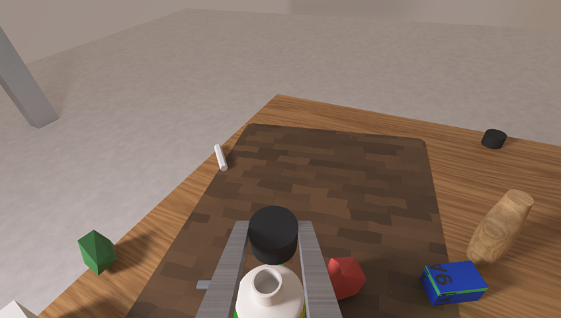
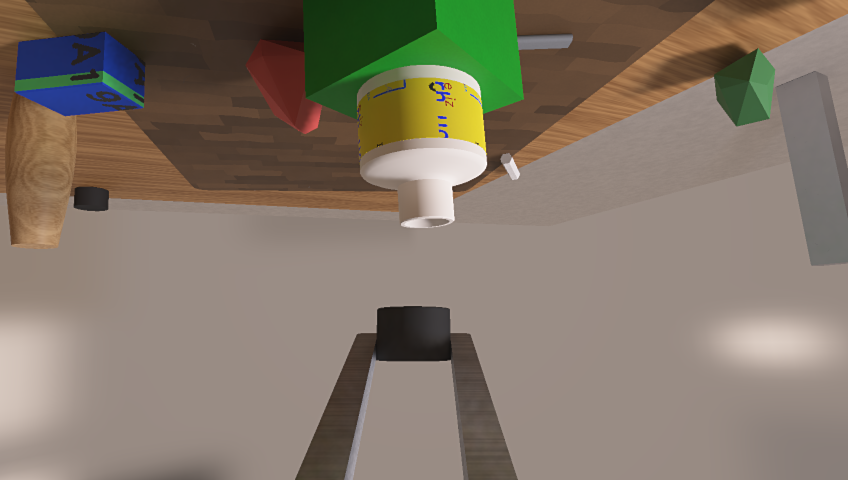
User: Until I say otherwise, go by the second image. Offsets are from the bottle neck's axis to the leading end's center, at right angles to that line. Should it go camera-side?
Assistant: Yes.

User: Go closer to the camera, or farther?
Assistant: Closer.

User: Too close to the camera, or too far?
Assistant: Too far.

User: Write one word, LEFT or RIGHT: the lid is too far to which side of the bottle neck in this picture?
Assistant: LEFT

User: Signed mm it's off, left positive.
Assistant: 6.1 mm

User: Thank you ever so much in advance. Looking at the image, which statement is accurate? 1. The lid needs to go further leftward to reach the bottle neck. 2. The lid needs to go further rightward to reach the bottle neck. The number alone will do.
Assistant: 2

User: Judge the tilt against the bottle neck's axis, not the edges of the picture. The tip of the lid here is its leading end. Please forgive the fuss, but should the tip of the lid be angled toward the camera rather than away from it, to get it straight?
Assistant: Yes

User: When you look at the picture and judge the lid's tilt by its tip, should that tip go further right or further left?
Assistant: The tip should go further left.

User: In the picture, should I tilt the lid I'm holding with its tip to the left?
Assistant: Yes

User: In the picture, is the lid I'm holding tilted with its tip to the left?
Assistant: No
